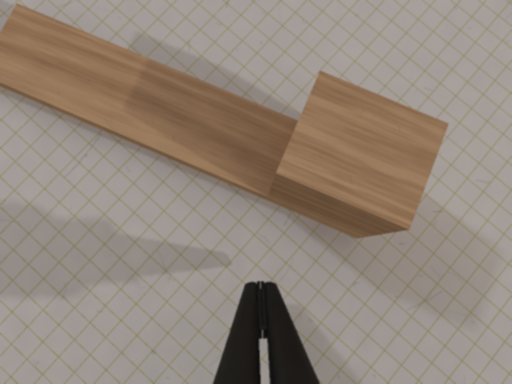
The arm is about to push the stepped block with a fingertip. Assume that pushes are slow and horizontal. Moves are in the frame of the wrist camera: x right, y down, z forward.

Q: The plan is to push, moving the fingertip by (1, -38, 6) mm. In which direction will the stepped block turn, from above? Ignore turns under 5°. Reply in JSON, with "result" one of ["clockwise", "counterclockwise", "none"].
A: {"result": "none"}

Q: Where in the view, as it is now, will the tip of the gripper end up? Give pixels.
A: (263, 176)

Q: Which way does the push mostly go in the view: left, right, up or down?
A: up

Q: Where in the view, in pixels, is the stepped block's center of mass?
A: (262, 142)
